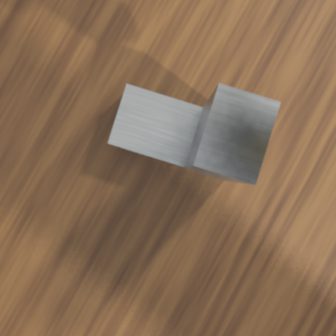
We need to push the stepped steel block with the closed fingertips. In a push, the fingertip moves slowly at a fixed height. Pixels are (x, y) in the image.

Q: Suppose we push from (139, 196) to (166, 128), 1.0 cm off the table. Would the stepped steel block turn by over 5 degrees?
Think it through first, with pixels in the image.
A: In the image, it goes mostly up.
The center of mass is at (202, 136). Projected to the push's height, it's at (198, 140).
The push's line passes left of the center of mass.
Pushing up, left of the center of mass, turns it clockwise.
Answer: Yes.
